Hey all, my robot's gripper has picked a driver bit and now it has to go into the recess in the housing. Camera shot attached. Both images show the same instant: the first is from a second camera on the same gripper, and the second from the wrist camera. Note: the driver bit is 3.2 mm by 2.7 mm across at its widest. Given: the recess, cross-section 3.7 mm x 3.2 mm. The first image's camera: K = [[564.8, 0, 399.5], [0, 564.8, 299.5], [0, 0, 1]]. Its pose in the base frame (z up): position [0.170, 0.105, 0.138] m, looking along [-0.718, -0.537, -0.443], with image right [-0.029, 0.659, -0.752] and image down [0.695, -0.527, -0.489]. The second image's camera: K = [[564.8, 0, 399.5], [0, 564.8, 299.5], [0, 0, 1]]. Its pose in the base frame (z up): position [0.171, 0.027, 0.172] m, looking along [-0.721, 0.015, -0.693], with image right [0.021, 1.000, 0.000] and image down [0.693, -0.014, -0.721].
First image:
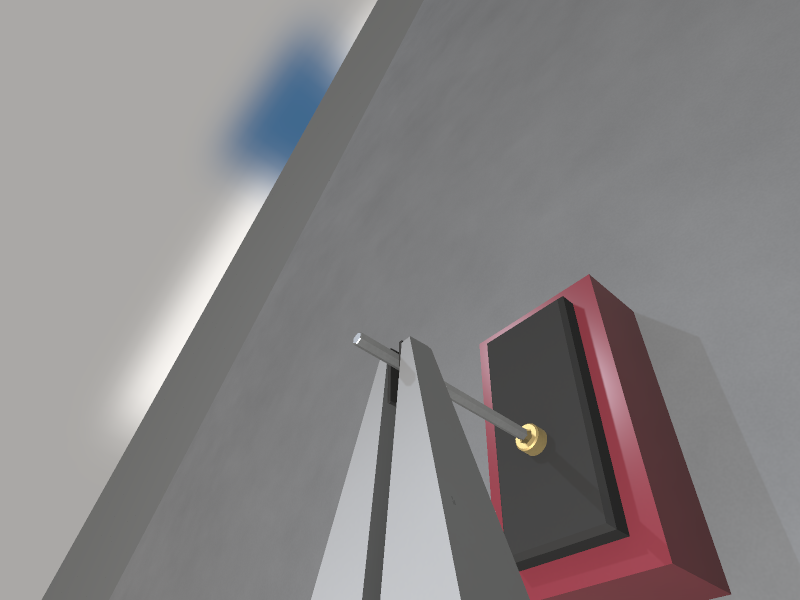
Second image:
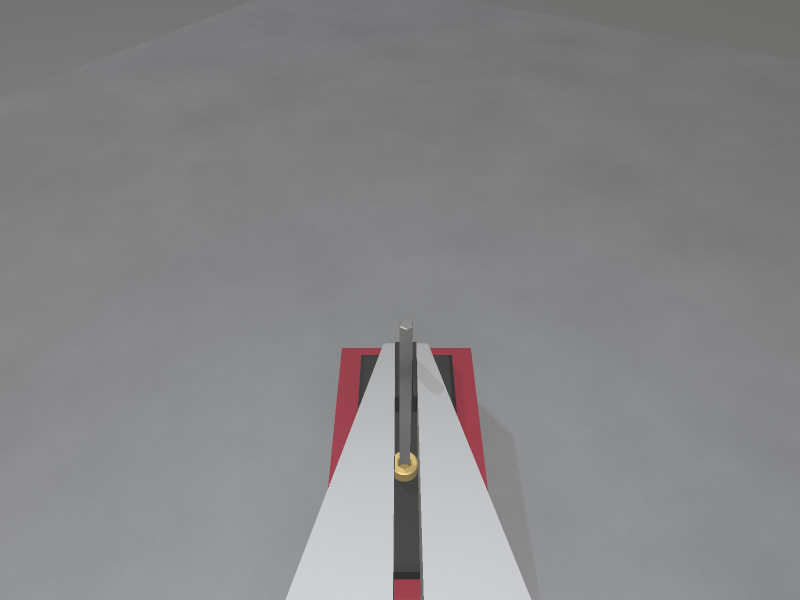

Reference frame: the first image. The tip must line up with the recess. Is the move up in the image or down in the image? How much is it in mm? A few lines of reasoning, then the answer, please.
Tip at x=523, y=434, recess at x=525, y=436
Gap along the axis ≈ 1.0 mm
Pushed straight in, it lands at x=525, y=436
Its miss has a component of 0.2 px up in the image
Scale that way ≈ 3.95 px/mm
Offset = 0.2 / 3.95 = 0.1 mm
Final answer: Down, 0.1 mm

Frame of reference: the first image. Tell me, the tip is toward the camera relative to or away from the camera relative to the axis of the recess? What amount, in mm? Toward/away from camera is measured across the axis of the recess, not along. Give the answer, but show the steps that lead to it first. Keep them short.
The first image: tip at x=523, y=434, recess at x=525, y=436
The second image: tip at x=404, y=460, recess at x=404, y=462
Let g be the gap along the axis, d the offset away from the first image's camera, and s the offset downward in the first image
s ≈ 0.0 mm
In the first image it looks 0.7 mm out along the axis: 0.72 g + 0.69 d = 0.7
In the second image it looks 0.0 mm across the axis (right is positive): -0.71 d - 0.71 s = 0.0
Solving: g = 1.0 mm, d = 0.0 mm
Final answer: 0.0 mm

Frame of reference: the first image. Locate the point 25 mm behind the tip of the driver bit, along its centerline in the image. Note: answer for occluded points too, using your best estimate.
x=453, y=394

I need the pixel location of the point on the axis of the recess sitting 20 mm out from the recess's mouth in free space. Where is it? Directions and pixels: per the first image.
x=471, y=404

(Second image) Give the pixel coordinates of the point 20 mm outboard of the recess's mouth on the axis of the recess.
x=404, y=419

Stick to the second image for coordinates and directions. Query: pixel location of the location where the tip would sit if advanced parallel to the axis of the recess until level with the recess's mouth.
x=404, y=462

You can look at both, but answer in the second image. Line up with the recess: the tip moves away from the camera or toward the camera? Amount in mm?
0.0 mm
